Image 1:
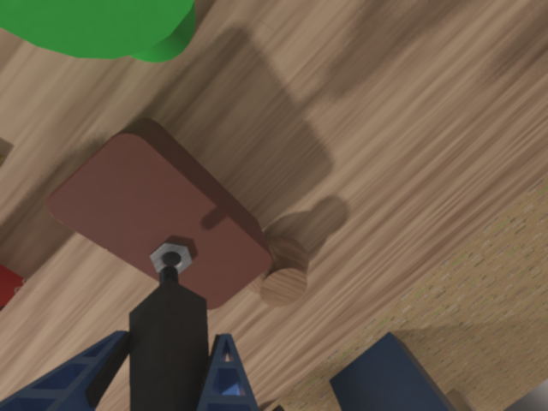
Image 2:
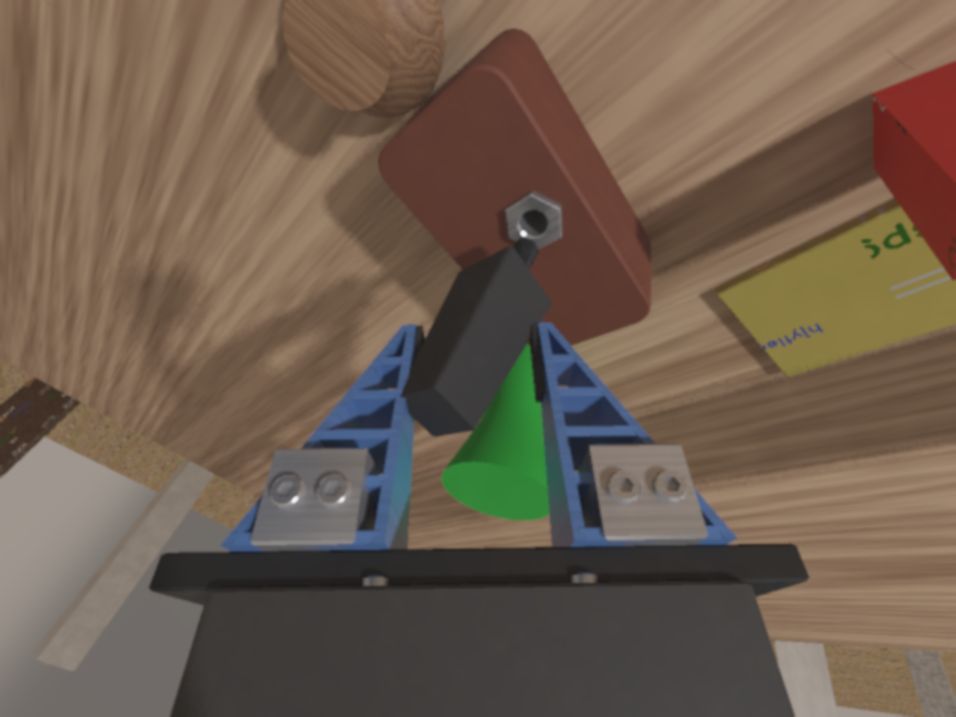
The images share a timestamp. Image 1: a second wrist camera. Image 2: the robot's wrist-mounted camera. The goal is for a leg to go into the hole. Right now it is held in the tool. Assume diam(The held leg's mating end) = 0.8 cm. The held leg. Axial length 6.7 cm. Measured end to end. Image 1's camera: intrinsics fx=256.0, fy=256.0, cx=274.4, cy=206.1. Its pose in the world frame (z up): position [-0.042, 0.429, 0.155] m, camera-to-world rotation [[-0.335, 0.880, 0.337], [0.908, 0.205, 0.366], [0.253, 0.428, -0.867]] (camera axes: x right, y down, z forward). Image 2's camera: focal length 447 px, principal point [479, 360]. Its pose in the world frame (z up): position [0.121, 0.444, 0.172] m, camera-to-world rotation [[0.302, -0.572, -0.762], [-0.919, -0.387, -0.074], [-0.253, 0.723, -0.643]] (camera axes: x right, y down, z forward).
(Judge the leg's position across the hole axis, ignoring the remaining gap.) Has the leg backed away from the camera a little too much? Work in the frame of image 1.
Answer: No
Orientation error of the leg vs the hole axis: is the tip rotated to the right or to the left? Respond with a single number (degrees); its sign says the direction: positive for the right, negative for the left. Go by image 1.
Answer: -6.6
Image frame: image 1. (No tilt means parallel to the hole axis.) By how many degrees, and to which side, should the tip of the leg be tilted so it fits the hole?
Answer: 6.6° to the right
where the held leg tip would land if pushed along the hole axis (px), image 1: [171, 257]
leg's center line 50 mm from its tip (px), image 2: [464, 359]
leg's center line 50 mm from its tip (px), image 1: [172, 380]
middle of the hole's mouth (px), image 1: [171, 260]
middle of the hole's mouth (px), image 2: [533, 224]
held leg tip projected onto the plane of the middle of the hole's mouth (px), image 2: [532, 228]
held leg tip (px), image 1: [168, 272]
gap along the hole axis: 11.4 mm
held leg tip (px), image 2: [526, 248]
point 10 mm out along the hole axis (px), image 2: [527, 241]
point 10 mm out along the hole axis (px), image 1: [169, 273]
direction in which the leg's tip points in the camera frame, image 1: [-0.36, -0.43, 0.83]
